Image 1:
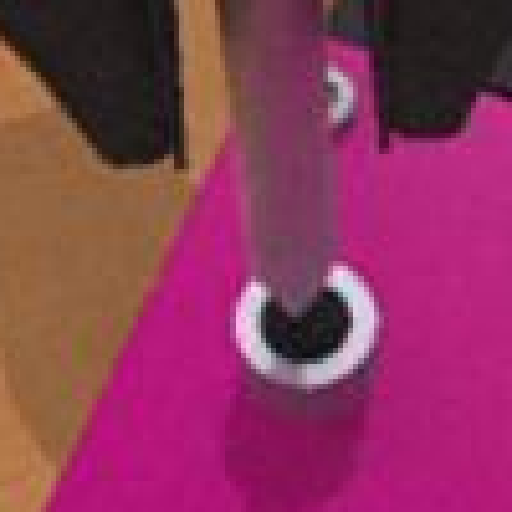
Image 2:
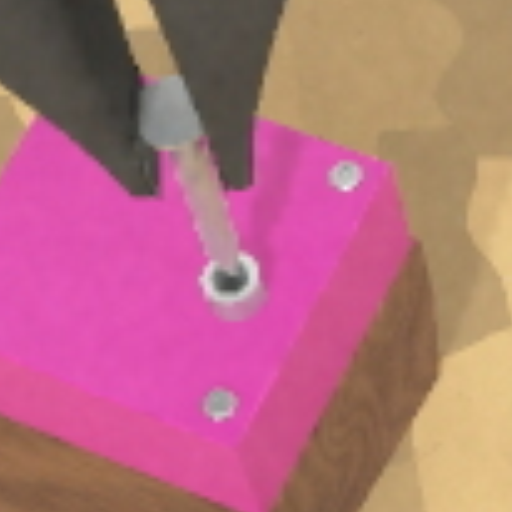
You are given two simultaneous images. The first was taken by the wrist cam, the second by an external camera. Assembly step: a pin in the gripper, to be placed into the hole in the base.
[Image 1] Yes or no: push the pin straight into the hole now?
Yes. It's lined up and straight, so push it straight in.

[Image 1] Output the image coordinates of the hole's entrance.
(305, 321)

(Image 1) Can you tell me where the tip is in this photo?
(297, 312)

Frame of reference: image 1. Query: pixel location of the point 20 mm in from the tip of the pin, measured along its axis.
(283, 163)

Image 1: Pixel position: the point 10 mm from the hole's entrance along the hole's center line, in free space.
(299, 252)

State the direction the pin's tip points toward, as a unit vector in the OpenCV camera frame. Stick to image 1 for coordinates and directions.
[0.03, 0.36, 0.93]

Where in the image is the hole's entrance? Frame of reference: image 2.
(230, 277)

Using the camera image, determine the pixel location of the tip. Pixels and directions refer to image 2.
(232, 275)

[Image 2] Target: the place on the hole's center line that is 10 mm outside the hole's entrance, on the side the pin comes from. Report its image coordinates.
(219, 245)

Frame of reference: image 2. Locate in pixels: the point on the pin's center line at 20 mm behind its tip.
(209, 210)

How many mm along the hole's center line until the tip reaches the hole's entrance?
1.0 mm

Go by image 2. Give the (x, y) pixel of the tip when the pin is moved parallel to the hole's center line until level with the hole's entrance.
(233, 278)

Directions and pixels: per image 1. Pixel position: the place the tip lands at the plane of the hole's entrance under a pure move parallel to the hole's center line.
(297, 319)

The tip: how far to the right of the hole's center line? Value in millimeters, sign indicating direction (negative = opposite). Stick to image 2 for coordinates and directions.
0.4

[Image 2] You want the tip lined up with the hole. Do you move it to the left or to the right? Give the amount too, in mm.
0.4 mm left
